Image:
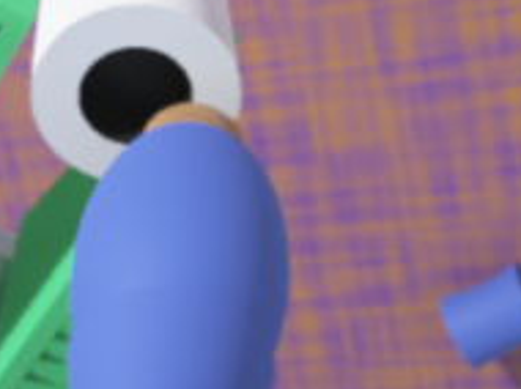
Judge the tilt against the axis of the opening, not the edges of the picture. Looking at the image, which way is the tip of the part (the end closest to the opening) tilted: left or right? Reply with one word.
right
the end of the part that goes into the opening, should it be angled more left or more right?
left
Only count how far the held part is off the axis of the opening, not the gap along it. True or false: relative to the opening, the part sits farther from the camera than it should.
True
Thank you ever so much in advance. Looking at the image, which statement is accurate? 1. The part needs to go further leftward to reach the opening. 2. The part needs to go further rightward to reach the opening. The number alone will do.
1
